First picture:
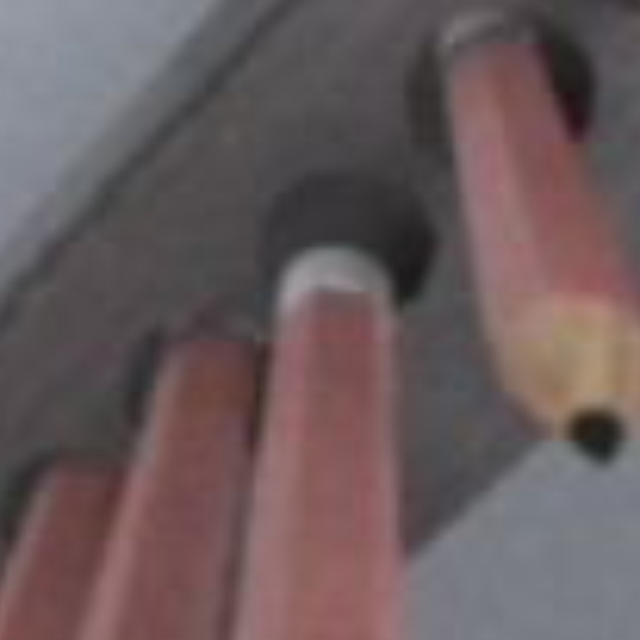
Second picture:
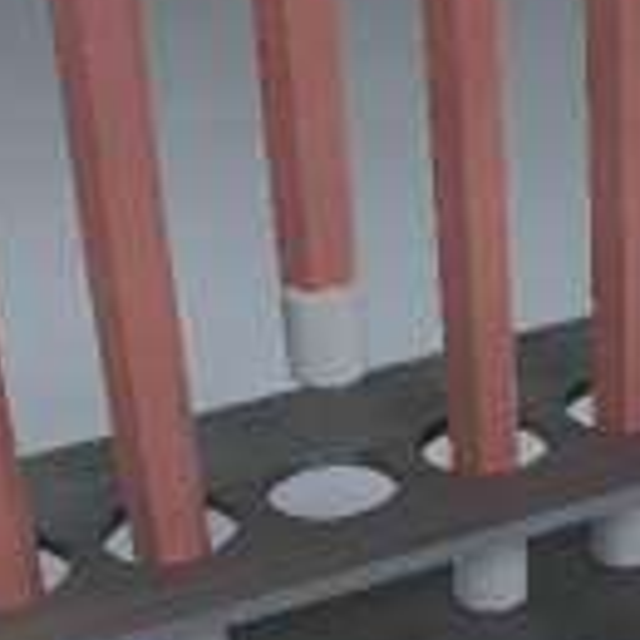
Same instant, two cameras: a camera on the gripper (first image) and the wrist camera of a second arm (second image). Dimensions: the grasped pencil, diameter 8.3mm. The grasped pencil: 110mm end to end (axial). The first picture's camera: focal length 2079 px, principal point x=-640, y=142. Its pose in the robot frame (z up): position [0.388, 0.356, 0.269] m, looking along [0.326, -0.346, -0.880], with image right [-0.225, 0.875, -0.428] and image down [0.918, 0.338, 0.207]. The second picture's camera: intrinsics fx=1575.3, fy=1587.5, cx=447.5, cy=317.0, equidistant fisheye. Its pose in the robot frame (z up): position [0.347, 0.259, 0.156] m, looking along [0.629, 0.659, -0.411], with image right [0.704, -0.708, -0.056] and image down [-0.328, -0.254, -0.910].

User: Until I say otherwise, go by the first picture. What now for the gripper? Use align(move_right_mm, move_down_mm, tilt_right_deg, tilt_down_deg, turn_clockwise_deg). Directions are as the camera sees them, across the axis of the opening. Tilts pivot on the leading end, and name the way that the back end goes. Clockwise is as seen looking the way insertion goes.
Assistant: align(0.5, -0.8, 0, 0, 0)
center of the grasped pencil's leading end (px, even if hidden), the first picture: x=336, y=293
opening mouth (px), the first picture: x=346, y=248
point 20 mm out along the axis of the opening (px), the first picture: x=343, y=311
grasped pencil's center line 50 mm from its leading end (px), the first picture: x=324, y=513
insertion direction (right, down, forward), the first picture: [0.43, -0.21, 0.88]
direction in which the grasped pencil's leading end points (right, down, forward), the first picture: [0.43, -0.21, 0.88]
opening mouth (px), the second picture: x=331, y=482
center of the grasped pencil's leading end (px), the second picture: x=329, y=376
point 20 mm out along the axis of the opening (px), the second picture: x=313, y=307
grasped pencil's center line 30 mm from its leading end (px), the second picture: x=302, y=90
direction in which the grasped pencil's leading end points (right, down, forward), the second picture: [0.06, 0.91, 0.41]
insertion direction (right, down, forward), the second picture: [0.06, 0.91, 0.41]
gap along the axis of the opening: 12 mm
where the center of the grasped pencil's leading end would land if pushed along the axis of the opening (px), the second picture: x=339, y=479
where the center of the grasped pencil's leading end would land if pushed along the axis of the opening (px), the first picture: x=338, y=255
